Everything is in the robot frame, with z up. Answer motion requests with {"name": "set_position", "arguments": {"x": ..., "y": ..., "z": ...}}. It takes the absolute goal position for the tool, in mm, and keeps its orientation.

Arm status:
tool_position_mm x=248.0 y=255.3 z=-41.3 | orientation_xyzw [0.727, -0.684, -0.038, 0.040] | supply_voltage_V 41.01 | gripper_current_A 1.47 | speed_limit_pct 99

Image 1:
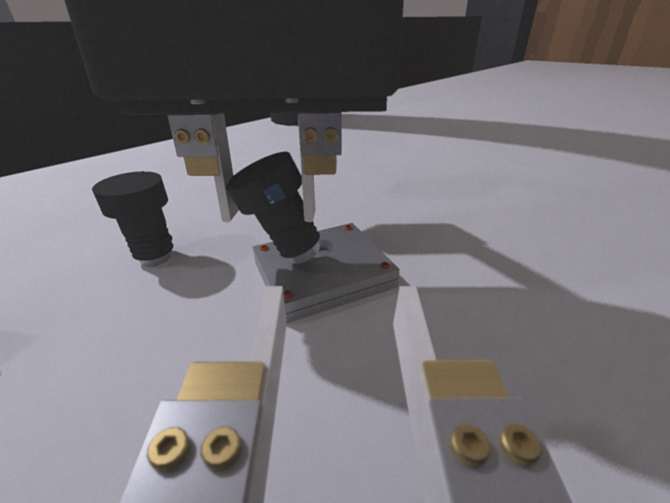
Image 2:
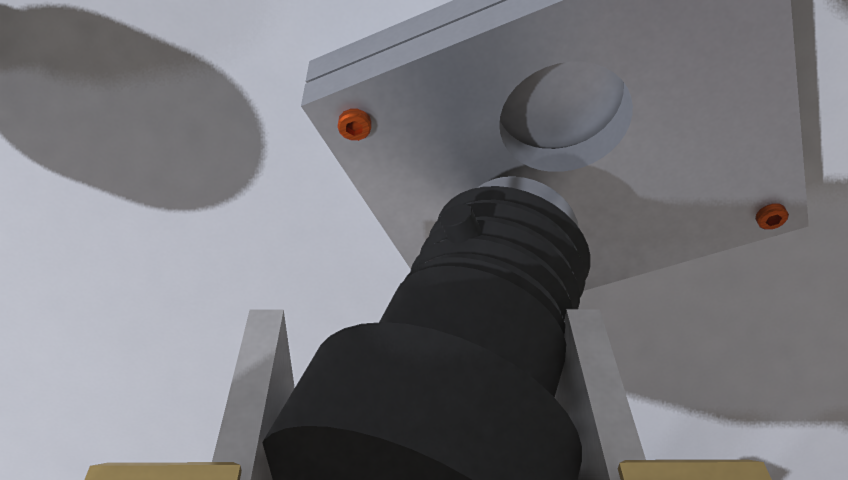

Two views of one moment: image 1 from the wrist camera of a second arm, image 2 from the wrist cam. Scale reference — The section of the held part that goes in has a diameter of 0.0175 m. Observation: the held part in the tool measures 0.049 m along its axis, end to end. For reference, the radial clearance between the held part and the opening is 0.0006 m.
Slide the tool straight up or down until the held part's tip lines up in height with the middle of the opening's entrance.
{"name": "set_position", "arguments": {"x": 248.0, "y": 255.3, "z": -47.3}}
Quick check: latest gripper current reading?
1.47 A
